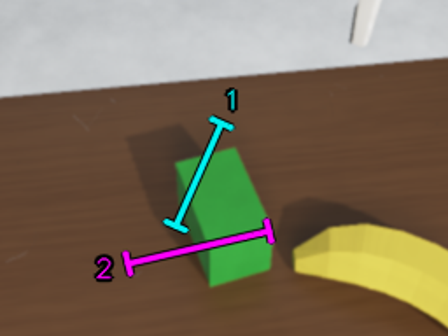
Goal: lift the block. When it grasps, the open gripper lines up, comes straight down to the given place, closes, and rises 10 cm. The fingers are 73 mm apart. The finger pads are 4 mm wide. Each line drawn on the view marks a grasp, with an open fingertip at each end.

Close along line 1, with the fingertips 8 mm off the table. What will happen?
A finger catches its edge, and pushes it aside.
